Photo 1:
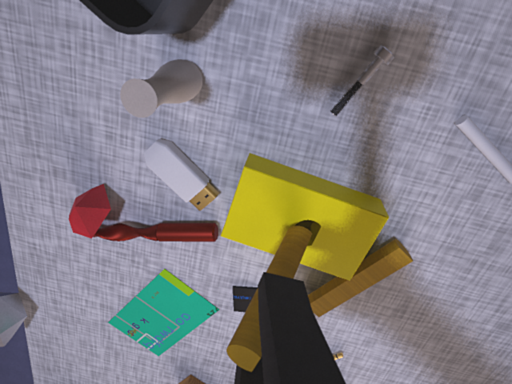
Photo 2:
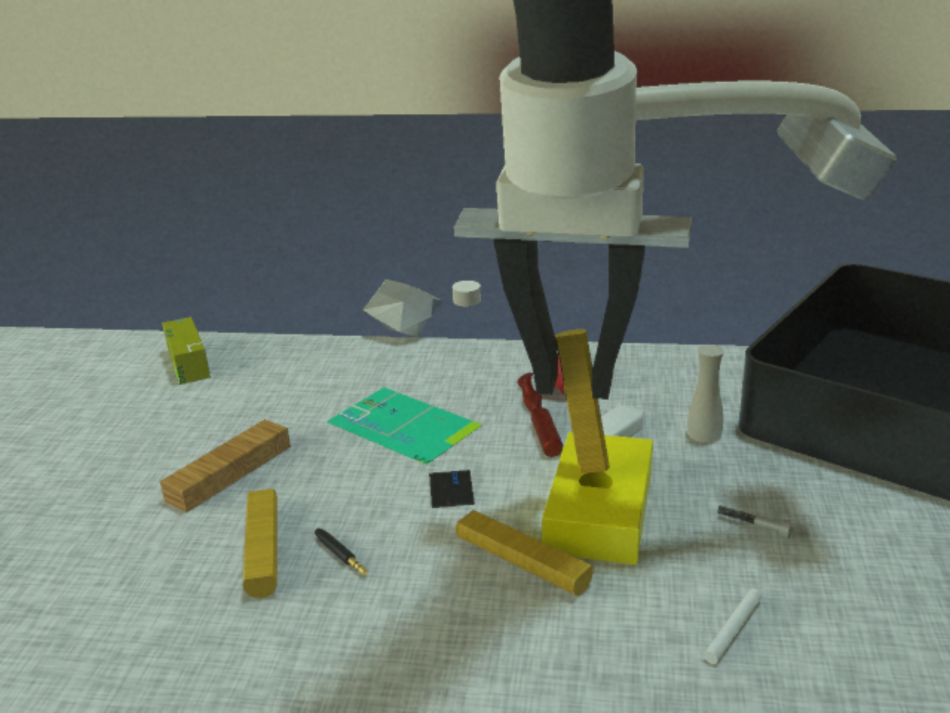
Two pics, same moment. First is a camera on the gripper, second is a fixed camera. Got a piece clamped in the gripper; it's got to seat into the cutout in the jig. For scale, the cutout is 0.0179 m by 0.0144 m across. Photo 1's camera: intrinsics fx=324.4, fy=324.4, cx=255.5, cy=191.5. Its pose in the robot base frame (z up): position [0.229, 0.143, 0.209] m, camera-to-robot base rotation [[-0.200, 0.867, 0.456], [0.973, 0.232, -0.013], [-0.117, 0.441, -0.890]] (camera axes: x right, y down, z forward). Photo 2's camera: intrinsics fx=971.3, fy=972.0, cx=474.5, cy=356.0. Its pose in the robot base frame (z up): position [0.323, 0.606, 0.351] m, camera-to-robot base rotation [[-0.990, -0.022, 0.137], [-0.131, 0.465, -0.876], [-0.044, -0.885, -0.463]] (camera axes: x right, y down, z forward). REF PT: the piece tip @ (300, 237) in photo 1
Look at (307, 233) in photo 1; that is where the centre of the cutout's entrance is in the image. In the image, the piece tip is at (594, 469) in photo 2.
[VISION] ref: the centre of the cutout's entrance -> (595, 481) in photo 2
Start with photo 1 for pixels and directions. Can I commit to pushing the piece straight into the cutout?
Not yet. Swing the piece's tail end 17° right and 6° toward the camera, pivoting on its tip. Shift the piece 4 mm right. Then guide it straight in.
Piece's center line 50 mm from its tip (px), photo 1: (268, 307)
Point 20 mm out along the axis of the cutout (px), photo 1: (308, 254)
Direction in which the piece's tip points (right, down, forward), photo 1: [0.39, -0.52, 0.76]
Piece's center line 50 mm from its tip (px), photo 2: (578, 379)
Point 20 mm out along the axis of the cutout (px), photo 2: (596, 449)
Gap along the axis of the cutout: 5 mm
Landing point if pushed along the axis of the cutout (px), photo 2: (594, 476)
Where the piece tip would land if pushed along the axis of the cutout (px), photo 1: (300, 232)
